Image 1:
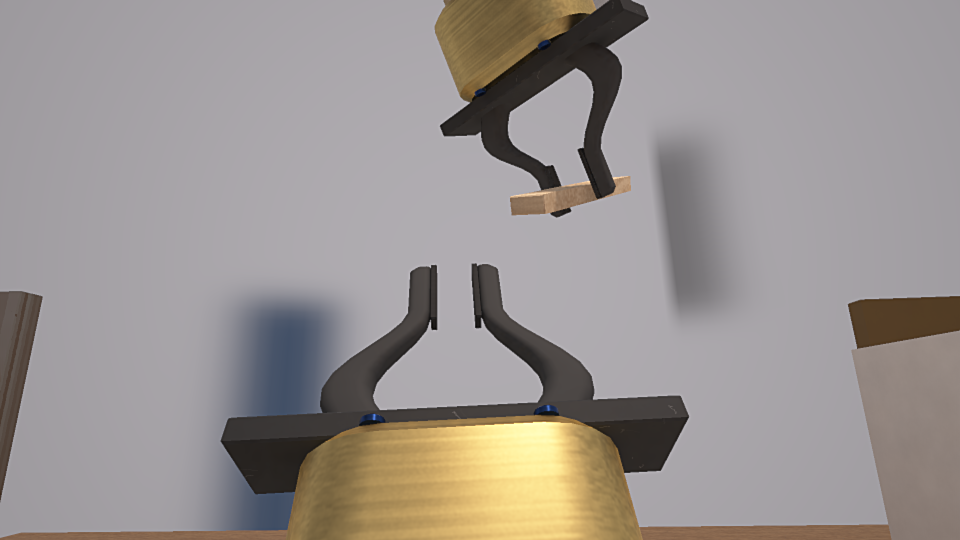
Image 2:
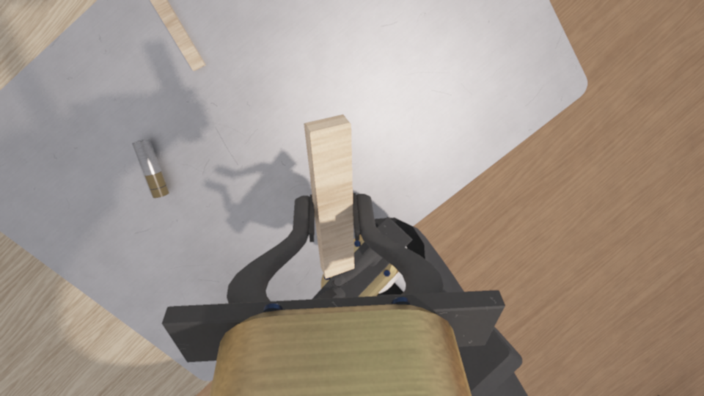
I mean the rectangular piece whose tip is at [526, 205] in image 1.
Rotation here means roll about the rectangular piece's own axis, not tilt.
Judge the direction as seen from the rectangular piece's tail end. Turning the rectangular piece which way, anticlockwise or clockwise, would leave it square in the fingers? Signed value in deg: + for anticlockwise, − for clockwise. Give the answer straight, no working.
-19
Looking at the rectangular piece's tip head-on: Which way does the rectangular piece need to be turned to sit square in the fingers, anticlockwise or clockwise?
Anticlockwise
